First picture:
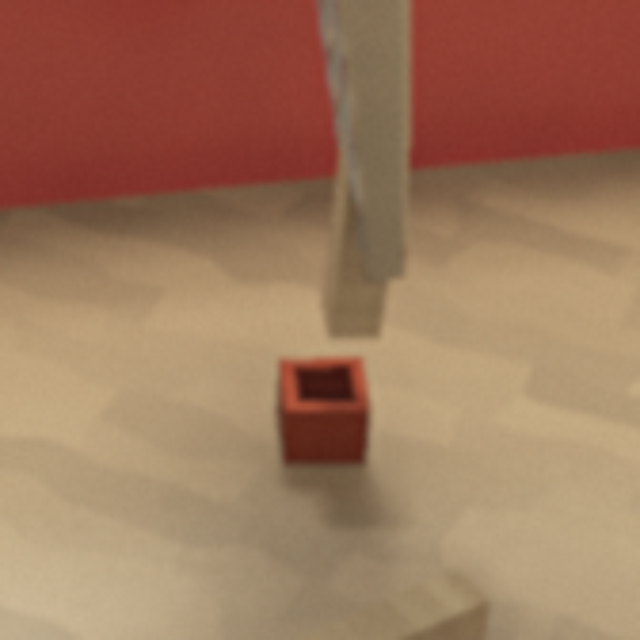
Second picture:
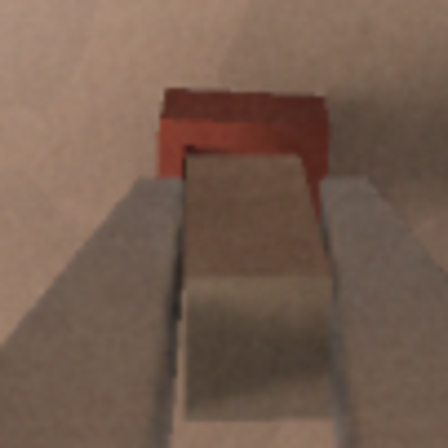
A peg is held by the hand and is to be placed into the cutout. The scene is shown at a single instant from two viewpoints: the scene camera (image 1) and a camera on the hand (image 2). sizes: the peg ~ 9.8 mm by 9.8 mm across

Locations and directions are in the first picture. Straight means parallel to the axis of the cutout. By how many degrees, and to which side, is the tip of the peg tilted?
3° to the left

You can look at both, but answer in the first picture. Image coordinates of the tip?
(350, 321)

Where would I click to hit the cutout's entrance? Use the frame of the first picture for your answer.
(325, 383)

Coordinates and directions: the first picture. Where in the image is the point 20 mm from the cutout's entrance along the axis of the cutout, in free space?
(331, 294)

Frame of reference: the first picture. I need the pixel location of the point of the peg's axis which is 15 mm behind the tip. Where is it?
(359, 255)

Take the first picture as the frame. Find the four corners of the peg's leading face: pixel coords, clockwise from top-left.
(320, 305), (371, 305), (380, 338), (327, 338)

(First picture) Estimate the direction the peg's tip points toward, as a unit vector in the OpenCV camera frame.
[-0.10, 0.86, 0.51]

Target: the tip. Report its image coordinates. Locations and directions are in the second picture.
(242, 211)

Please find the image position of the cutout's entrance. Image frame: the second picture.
(240, 206)

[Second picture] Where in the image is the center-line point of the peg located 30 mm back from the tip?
(255, 321)

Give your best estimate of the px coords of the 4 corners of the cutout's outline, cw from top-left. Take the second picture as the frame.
(183, 145), (302, 151), (296, 266), (177, 260)

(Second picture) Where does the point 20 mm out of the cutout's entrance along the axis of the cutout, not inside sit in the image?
(238, 276)

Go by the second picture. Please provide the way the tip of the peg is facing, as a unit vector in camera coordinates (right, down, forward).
[-0.04, -0.05, 1.00]

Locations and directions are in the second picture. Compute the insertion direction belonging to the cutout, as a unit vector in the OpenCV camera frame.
[0.00, -0.10, 1.00]

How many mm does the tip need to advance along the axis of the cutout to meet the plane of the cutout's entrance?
14.0 mm

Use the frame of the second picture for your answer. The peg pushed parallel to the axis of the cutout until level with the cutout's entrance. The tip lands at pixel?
(243, 167)

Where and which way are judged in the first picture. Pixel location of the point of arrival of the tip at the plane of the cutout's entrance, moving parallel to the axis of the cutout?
(345, 383)

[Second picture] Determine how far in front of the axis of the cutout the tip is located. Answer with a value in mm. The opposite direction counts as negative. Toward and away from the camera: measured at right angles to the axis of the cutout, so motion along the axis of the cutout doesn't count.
3.7

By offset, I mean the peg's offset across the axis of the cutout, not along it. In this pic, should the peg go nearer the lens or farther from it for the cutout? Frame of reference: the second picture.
Farther
